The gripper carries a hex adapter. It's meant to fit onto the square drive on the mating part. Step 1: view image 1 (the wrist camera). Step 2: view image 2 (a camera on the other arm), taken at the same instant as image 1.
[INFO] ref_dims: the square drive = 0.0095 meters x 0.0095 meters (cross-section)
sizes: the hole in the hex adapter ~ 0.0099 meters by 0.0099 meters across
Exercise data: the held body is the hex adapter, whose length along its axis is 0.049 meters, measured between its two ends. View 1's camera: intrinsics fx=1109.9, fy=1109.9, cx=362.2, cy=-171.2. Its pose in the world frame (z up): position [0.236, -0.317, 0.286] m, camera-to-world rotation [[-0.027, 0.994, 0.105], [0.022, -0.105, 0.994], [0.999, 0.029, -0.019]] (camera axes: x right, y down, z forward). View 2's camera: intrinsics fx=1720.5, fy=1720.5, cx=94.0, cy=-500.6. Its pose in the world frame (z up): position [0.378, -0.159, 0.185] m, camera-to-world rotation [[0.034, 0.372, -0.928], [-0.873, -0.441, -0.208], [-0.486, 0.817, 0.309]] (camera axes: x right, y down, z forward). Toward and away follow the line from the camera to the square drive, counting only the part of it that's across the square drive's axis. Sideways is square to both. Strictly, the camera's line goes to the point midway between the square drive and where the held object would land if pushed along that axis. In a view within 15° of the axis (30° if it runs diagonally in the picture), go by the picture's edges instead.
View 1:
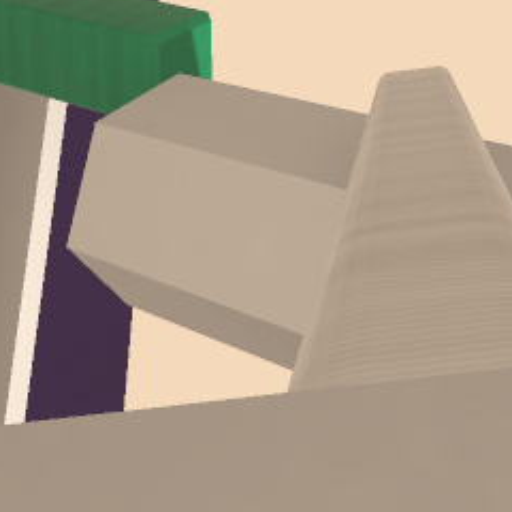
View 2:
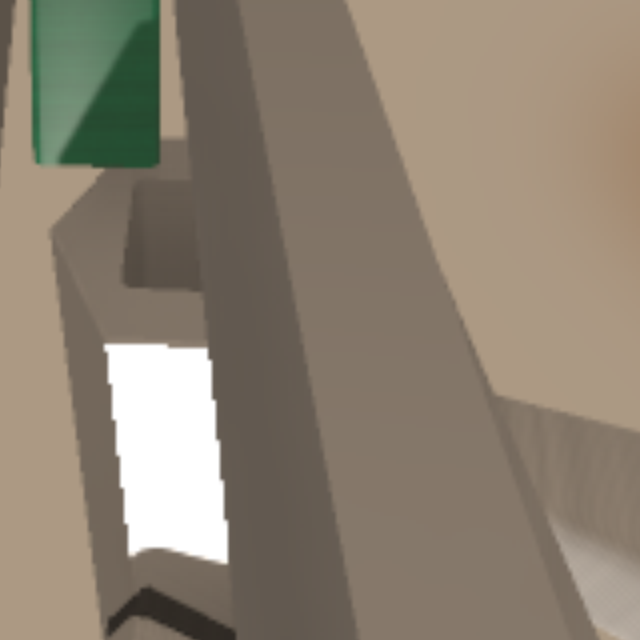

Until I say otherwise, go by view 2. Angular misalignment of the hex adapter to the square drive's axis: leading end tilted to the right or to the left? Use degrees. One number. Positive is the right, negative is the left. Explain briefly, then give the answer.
Leading end at (194, 233)
30 mm back along its center line: (216, 504)
If it were straight, that would be at (189, 527)
The difference has a component of 27.8 px to the right
At about 12.57 px/mm, that's 27.8 / 12.57 = 2.2 mm
Its back end leans asin(2.2 / 30) = 4° that way, so its leading end points to the left
Answer: -4
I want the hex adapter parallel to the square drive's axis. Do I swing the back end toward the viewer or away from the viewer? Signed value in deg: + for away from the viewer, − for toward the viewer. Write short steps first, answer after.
Leading end at (194, 233)
30 mm back along its center line: (216, 504)
If it were straight, that would be at (189, 527)
The difference has a component of 21.7 px away from the viewer
At about 11.5 px/mm, that's 21.7 / 11.5 = 1.9 mm
Its back end leans asin(1.9 / 30) = 4° that way, so its leading end points toward the viewer
Answer: -4
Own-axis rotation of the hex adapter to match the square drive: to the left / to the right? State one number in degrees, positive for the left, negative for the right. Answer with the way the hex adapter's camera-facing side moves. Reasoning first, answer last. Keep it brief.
Across its leading end, its midline runs from (58, 227) to (334, 240)
Matched to the square drive, that would run from (56, 238) to (334, 229)
So it's rolled about 6° to the left
Answer: -6
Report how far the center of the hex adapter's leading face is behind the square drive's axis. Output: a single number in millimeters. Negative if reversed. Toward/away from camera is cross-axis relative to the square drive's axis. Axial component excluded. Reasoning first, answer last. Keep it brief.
View 2: leading end at (194, 233), square drive at (98, 129)
View 1: leading end at (151, 185), square drive at (187, 69)
Let g be the gap along the axis, d the offset away from view 2's camera, and s the offset to the right in view 2
s ≈ 7.3 mm
In view 2 it looks 7.2 mm out along the axis: 0.75 g - 0.66 d + 0.02 s = 7.2
In view 1 it looks 11.3 mm across the axis (down is positive): -0.89 d + 0.46 s = 11.3
Solving: g = 1.6 mm, d = -8.9 mm
Answer: -8.9
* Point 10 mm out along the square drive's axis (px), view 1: (268, 89)
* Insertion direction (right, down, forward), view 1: [-0.86, -0.08, 0.51]
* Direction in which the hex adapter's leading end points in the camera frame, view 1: [-0.82, -0.03, 0.58]
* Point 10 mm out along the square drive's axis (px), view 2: (99, 229)
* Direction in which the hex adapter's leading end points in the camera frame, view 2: [-0.08, -0.90, -0.42]
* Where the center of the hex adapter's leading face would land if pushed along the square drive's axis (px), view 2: (195, 218)
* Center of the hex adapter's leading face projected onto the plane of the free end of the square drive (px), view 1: (140, 182)
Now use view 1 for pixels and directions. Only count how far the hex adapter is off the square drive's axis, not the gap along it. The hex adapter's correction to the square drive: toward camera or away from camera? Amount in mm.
Away from camera, 1.7 mm.
